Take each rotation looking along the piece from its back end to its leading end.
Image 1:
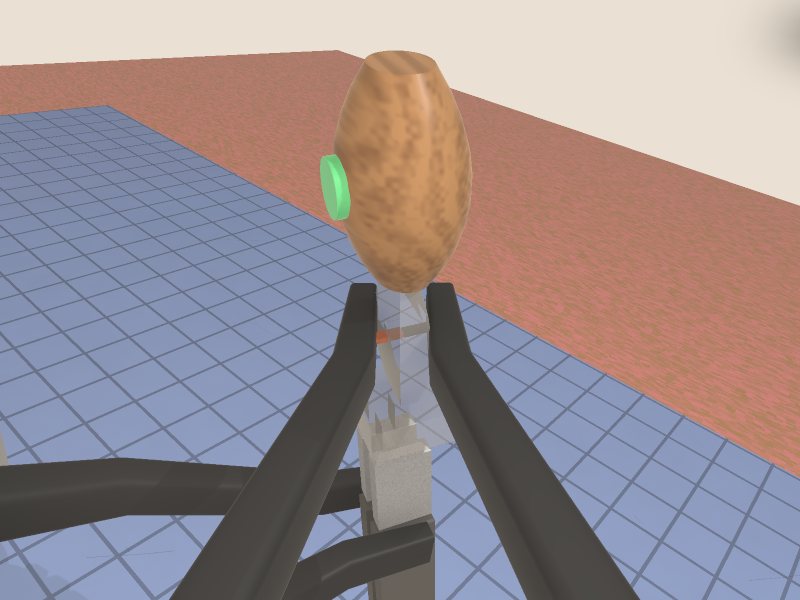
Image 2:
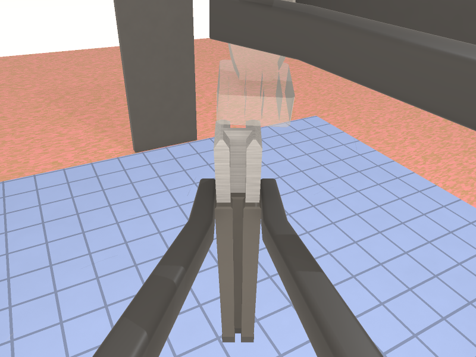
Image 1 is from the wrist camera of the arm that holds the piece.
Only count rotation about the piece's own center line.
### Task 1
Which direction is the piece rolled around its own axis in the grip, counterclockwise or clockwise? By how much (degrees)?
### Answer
20 degrees counterclockwise

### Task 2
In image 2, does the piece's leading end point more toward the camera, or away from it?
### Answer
Away

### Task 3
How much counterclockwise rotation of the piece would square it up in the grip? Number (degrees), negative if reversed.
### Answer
-20
